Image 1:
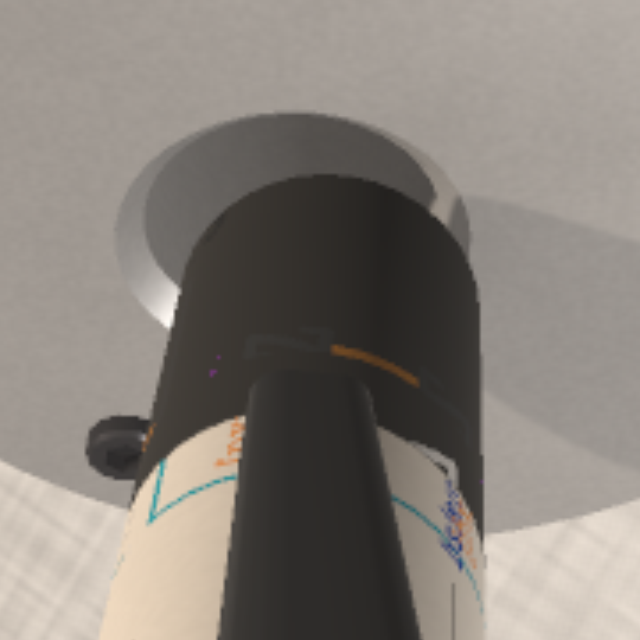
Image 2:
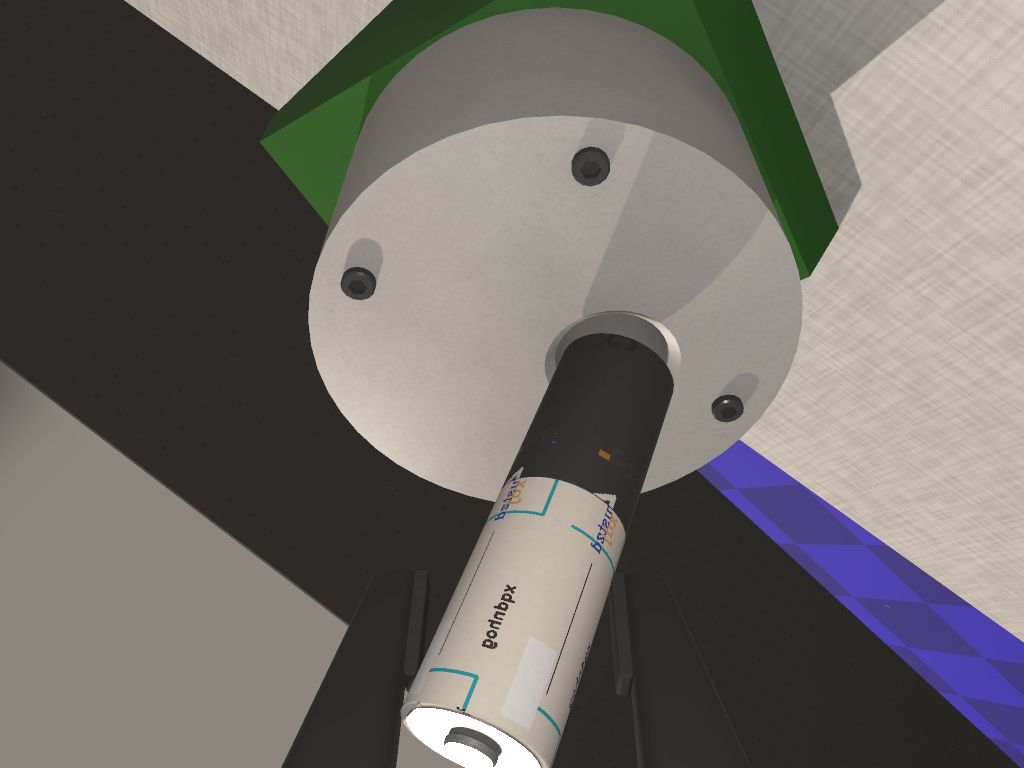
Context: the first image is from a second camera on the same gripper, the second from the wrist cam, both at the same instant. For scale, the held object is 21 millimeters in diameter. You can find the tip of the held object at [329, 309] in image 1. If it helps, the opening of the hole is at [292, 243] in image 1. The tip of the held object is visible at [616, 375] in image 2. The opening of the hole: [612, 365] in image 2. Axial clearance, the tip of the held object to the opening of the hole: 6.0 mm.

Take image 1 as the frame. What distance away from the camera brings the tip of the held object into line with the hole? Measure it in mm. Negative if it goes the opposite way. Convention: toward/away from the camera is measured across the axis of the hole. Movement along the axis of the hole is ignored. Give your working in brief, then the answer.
Image 1: tip at [329, 309], hole at [292, 243]
Image 2: tip at [616, 375], hole at [612, 365]
Let g be the gap along the axis, d the offset away from image 1's camera, and s the offset to the right in image 1
s ≈ 2.6 mm
In image 1 it looks 4.6 mm out along the axis: 0.71 g + 0.7 d - 0.01 s = 4.6
In image 2 it looks 0.6 mm across the axis (right is positive): 1.0 d + 0.03 s = 0.6
Solving: g = 6.0 mm, d = 0.5 mm
So: -0.5
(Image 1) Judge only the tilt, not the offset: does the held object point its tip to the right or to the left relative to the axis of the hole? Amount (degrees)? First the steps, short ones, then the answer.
Tip at [329, 309]
10 mm back along its center line: [321, 378]
If it were straight, that would be at [330, 419]
The difference has a component of 8.8 px to the left
At about 15.06 px/mm, that's 8.8 / 15.06 = 0.6 mm
Its rear end leans asin(0.6 / 10) = 3° that way, so its tip points to the right
So: 3 degrees right
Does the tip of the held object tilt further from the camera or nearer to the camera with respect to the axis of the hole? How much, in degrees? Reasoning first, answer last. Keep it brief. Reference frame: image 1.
If it were straight, the held object would be seen about 47° from end-on
It's seen about 27° from end-on
Its rear end leans 47 - 27 = 20° nearer to the camera, so its tip points further from the camera
So: 20 degrees further
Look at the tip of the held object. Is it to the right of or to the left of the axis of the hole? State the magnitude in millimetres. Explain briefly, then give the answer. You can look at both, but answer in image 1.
Tip at [329, 309], hole at [292, 243]
Gap along the axis ≈ 6.0 mm
Pushed straight in, it lands at [328, 248]
Its miss has a component of 35.8 px to the right
Scale that way ≈ 13.98 px/mm
Offset = 35.8 / 13.98 = 2.6 mm
So: 2.6 mm right
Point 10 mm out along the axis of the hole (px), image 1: [292, 347]
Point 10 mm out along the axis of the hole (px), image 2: [616, 401]
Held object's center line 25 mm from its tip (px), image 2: [575, 481]
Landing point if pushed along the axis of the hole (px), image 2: [614, 354]
